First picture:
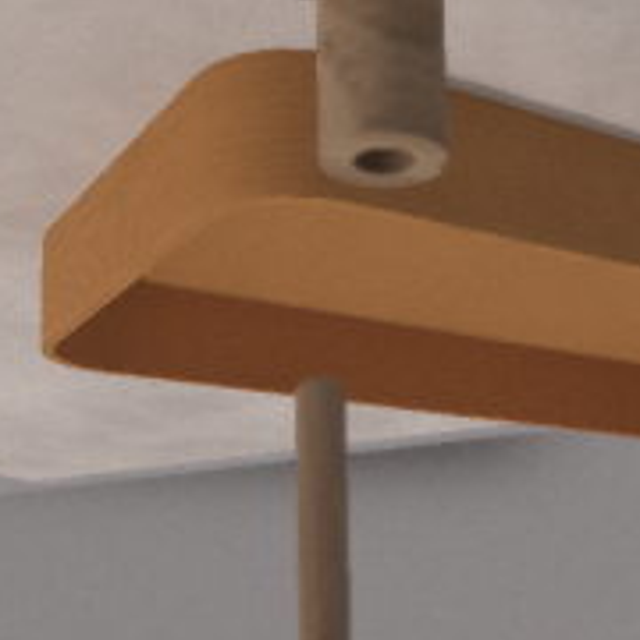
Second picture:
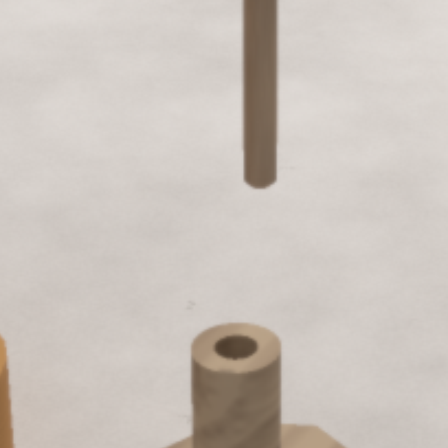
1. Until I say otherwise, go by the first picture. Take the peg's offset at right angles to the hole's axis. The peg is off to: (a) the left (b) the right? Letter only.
a
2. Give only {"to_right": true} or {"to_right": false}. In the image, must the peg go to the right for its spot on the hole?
{"to_right": true}
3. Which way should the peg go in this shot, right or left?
It should go right.
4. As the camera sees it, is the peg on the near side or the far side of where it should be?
the near side
